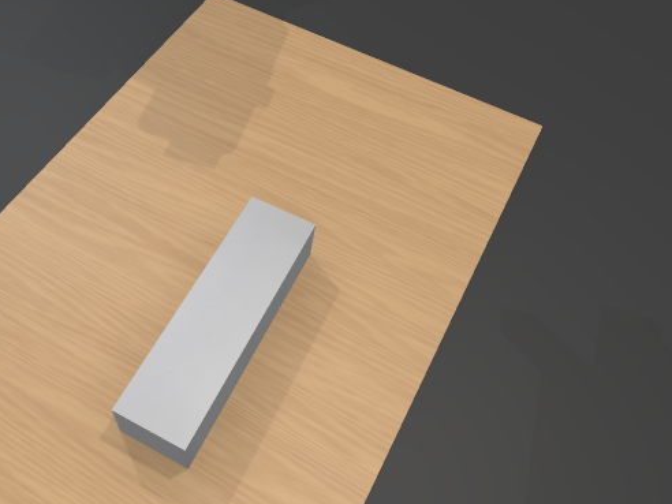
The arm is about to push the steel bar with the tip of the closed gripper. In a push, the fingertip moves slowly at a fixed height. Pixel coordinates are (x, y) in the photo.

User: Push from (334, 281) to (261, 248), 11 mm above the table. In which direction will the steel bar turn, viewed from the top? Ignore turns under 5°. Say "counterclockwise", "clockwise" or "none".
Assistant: counterclockwise

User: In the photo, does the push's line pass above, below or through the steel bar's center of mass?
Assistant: Above it

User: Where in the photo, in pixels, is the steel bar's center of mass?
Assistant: (222, 323)

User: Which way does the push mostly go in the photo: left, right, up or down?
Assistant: left
